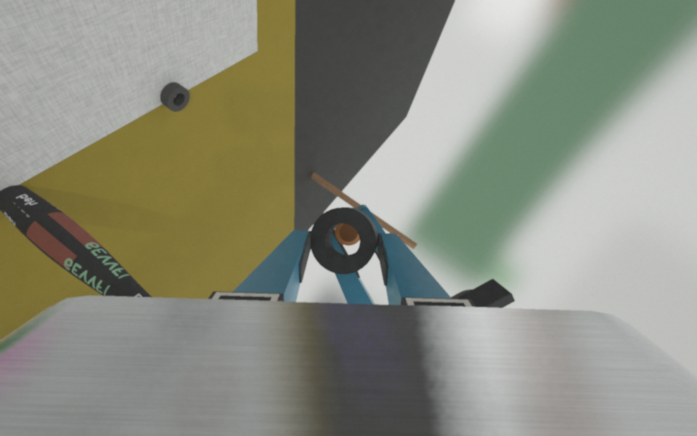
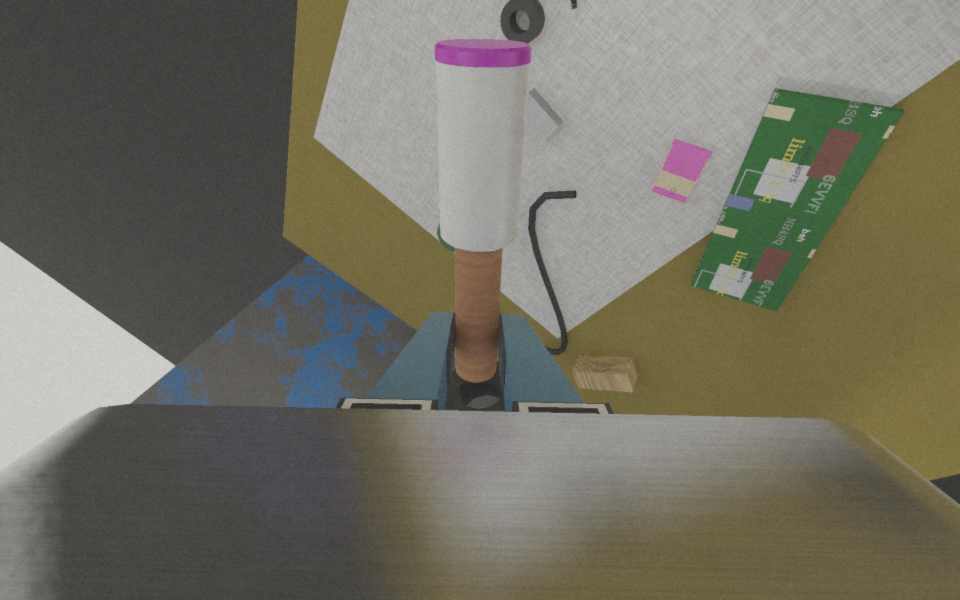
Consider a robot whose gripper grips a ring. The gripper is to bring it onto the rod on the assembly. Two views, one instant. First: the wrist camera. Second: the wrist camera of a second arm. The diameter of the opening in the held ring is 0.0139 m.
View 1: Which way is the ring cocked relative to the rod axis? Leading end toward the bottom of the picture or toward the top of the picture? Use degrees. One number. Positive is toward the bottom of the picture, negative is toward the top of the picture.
0
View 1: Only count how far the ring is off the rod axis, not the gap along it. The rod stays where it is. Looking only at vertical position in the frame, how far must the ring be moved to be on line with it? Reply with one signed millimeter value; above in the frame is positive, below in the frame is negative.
+2 mm
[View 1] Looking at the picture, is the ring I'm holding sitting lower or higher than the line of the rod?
lower
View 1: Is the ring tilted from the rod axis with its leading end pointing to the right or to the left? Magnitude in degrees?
right, 10°
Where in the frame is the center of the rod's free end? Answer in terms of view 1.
(348, 232)
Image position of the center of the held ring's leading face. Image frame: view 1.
(346, 238)
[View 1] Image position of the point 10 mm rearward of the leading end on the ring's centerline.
(342, 240)
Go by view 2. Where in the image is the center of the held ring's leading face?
(481, 390)
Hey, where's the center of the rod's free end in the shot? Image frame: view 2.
(475, 373)
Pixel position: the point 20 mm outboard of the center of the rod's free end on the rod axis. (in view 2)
(474, 419)
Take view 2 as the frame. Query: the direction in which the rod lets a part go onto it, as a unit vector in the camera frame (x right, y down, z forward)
[0.02, -0.83, -0.55]
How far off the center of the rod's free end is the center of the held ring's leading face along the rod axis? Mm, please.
6 mm
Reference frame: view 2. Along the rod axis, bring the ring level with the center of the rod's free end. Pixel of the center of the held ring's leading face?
(481, 376)
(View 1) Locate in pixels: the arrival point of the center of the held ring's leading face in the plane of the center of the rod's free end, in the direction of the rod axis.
(346, 237)
